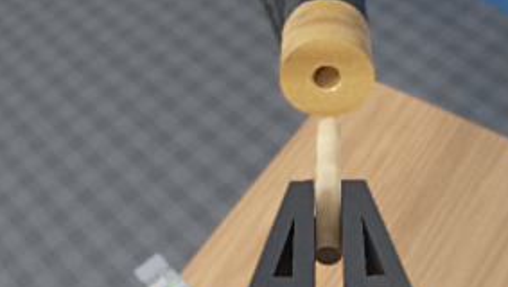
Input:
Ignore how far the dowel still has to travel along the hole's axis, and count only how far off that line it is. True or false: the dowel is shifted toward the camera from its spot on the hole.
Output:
False

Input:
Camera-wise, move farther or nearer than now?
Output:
Nearer

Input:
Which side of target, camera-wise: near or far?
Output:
Far.

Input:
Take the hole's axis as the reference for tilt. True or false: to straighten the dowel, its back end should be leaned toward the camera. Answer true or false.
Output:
false

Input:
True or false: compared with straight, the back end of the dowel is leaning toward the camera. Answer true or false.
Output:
true

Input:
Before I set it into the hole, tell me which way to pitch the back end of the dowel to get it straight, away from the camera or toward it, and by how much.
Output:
Away from the camera by 2°
